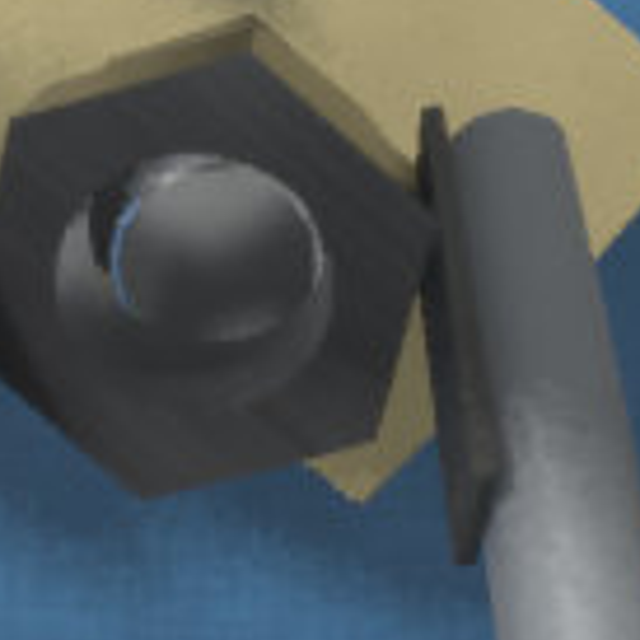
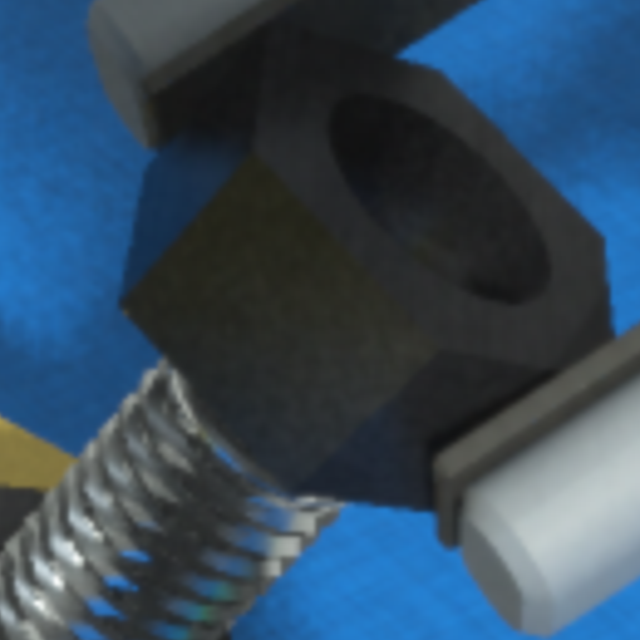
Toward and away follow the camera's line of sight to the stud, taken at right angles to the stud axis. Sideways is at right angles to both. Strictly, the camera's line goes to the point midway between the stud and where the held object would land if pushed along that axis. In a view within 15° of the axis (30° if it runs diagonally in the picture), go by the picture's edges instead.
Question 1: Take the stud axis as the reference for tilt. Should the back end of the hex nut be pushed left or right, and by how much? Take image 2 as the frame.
Left, 2°
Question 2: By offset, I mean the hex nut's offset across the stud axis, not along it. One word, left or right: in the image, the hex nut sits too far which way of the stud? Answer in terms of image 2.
left
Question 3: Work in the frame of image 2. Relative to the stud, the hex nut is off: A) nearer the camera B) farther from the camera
A
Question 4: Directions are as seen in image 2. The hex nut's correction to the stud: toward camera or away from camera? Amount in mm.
Away from camera, 5.5 mm.
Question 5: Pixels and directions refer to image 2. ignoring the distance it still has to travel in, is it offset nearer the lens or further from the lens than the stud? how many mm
nearer the lens, 5.5 mm
